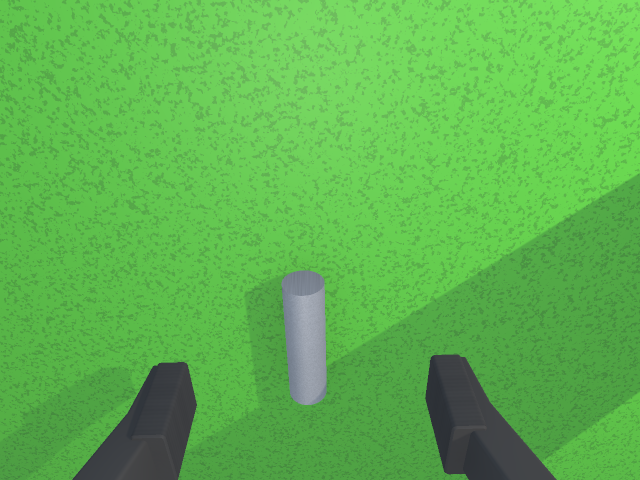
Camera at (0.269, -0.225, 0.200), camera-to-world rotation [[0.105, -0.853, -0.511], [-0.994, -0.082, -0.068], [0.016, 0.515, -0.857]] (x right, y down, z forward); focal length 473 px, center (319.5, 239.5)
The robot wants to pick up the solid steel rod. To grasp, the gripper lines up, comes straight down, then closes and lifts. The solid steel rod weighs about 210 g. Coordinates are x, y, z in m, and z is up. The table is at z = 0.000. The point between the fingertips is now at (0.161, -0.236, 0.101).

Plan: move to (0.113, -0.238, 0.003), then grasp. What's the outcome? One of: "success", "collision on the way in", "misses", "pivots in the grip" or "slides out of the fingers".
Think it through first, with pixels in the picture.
Open fingertips: (240, 304) and (373, 300)
Their height above the table: 0.003 m
Way in: clear.
The fingers overlap it by 0.018 m from their tips.
Width at the pads: 0.020 m
Once gripped, the pads press on it head-on.
Weight: about 210 g
Center of mass: (305, 340), 0.020 m horizontally from the middle of where it's gripped
The pads can hold that.
Answer: success

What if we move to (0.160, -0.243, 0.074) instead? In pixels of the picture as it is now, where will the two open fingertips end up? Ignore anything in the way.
(230, 327) and (432, 322)
